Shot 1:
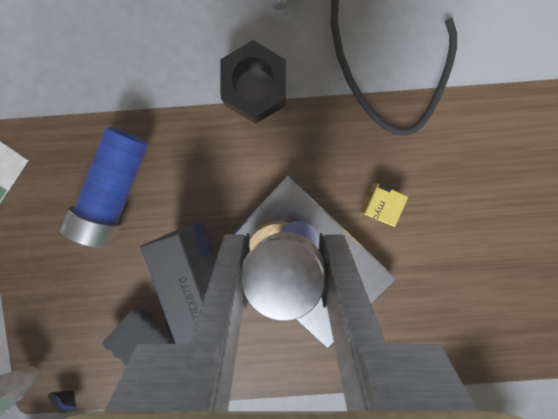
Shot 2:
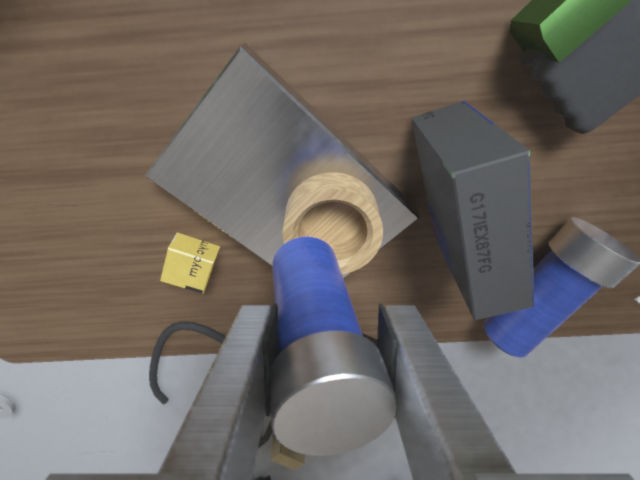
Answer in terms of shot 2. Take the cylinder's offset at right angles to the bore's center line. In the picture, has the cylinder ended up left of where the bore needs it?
Yes
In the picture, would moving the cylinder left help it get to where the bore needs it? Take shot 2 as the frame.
No
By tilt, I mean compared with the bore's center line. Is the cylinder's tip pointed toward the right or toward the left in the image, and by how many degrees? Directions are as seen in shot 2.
Toward the left, 8.5°
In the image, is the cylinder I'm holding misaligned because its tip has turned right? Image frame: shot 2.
No
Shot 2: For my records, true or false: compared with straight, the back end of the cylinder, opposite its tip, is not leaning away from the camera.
True
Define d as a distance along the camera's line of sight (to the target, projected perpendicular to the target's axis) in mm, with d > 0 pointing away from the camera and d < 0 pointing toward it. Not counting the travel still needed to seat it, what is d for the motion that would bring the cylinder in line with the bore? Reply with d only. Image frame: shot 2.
-9.6
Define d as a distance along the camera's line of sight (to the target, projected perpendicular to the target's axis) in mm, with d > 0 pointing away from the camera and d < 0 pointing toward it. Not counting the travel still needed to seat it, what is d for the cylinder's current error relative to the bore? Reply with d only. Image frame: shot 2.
9.6
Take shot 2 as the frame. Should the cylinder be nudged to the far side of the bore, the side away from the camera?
No
